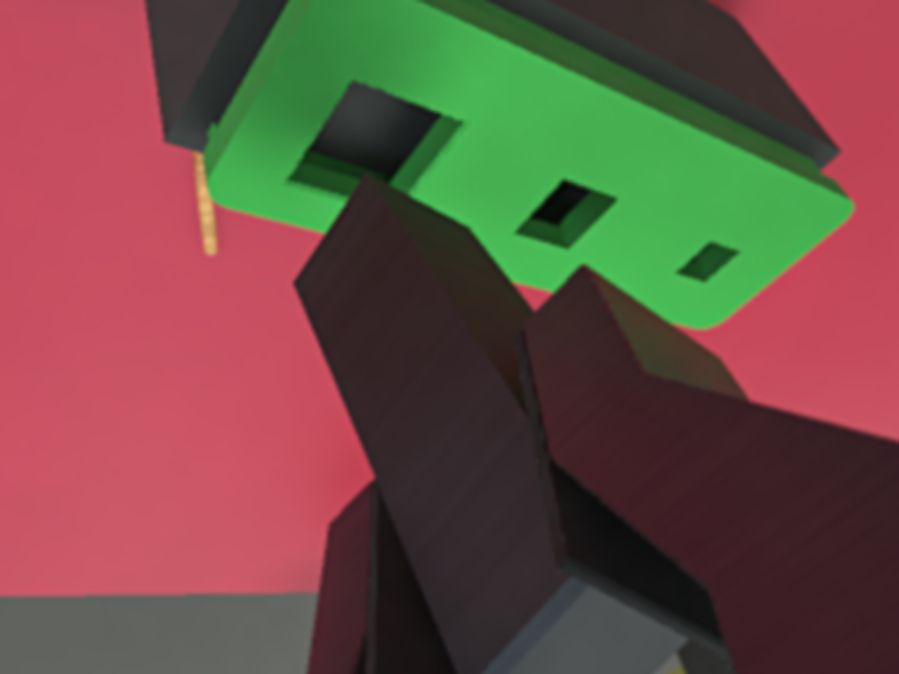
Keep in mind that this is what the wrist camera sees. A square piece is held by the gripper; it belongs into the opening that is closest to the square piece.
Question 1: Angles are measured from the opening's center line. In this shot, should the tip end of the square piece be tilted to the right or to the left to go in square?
It should be tilted to the right.
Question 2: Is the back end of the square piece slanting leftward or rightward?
It slants rightward.
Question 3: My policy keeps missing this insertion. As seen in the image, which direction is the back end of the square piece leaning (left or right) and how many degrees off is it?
Right, 8 degrees
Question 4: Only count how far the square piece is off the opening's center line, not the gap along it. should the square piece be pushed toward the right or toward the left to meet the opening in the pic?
toward the right
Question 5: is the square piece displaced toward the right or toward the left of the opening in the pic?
toward the left
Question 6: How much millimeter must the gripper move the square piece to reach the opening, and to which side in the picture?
4 mm to the right
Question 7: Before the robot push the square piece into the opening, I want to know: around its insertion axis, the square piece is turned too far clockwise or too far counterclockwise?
Too far clockwise
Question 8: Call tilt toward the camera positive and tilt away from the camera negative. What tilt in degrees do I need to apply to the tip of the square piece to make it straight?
+15°
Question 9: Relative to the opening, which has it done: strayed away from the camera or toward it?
toward
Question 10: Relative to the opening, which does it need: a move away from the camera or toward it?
away
